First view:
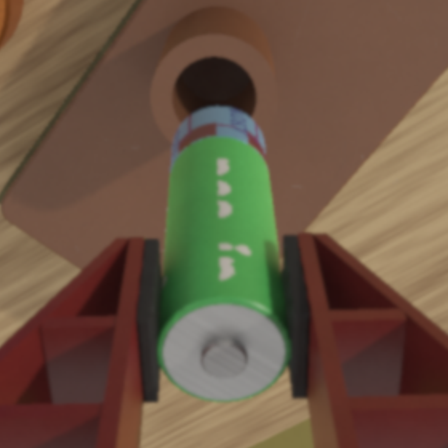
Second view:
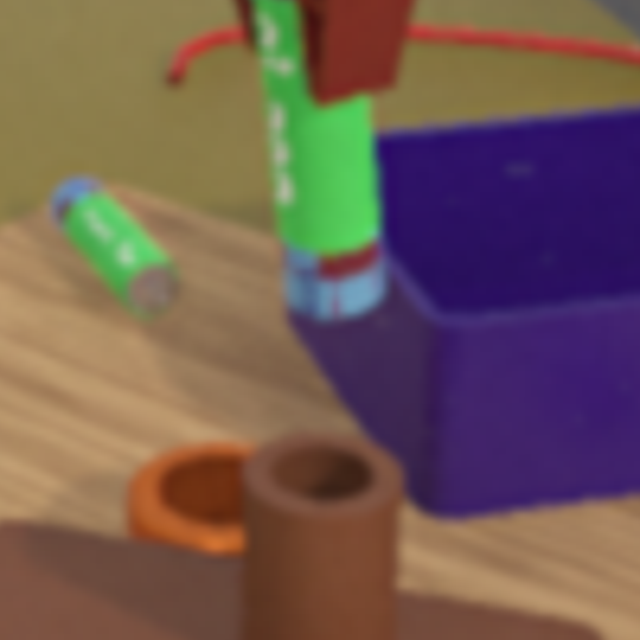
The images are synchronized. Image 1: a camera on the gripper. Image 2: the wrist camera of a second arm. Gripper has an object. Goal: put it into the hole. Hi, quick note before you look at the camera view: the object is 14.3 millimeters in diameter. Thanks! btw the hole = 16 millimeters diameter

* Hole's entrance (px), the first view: (214, 98)
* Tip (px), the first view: (218, 148)
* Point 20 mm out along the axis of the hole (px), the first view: (212, 129)
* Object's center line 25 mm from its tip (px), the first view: (220, 231)
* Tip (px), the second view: (334, 292)
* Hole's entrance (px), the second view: (322, 472)
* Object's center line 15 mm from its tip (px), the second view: (325, 202)
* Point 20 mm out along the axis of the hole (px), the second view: (326, 355)
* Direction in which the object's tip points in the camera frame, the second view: [0.13, 0.91, 0.39]
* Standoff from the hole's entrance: 30.9 mm
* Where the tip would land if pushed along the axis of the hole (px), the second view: (328, 476)
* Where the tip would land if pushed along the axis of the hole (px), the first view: (220, 96)

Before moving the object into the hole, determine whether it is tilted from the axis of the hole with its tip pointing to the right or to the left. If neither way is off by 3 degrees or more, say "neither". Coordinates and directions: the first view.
neither

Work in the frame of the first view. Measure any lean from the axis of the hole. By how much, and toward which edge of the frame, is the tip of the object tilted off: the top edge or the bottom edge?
7° toward the top edge

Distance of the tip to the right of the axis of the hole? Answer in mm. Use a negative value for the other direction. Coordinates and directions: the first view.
1.2

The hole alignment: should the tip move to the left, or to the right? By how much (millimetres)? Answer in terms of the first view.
1.2 mm left

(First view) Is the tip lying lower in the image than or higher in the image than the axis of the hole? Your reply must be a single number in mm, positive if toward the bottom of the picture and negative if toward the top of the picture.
-0.4

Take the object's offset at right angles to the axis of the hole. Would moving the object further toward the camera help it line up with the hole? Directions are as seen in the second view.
No
